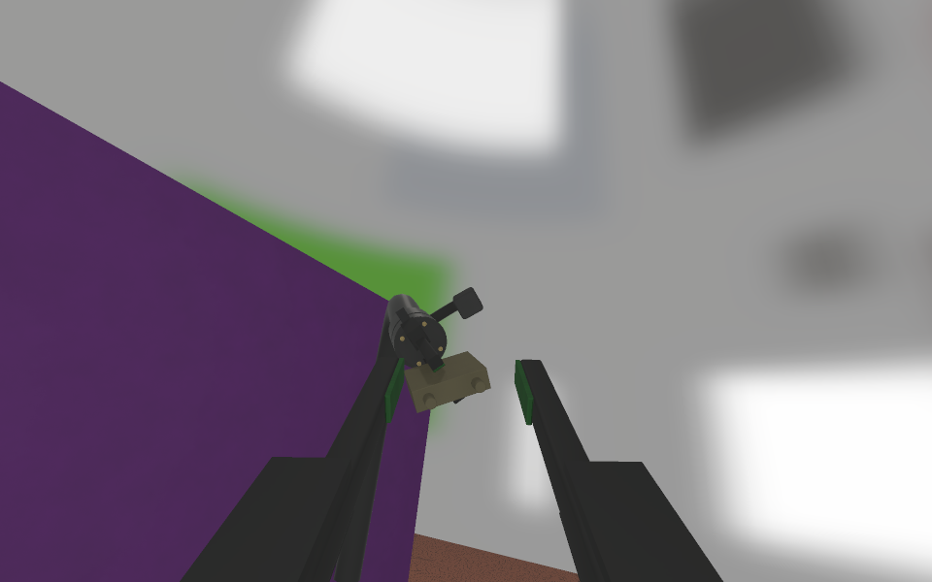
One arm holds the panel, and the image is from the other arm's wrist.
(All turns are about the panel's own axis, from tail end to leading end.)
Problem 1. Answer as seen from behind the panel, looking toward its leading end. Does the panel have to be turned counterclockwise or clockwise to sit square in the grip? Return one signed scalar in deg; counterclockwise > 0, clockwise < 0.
-18
